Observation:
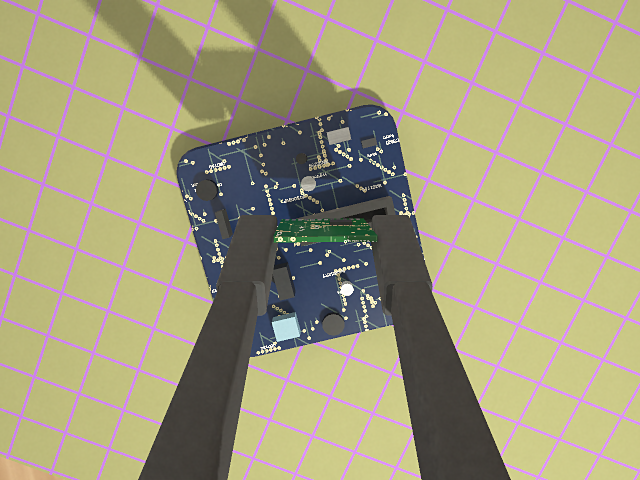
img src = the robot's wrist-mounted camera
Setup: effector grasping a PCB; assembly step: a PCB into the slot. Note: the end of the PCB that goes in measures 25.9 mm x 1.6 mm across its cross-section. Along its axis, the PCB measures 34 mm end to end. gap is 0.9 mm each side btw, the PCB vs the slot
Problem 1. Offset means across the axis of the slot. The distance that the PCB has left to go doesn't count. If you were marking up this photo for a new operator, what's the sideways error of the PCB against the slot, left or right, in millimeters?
Left, 8 mm
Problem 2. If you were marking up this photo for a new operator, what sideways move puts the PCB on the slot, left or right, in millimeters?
Right, 8 mm
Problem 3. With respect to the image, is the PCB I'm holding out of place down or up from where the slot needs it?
up
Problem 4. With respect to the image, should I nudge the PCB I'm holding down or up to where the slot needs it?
down
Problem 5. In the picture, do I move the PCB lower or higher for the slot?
Move it lower in the picture.
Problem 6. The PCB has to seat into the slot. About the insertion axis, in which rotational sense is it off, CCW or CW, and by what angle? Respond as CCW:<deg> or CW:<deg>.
CW:14
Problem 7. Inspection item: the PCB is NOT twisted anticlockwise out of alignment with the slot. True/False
True
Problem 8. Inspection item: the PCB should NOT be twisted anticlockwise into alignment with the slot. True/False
False
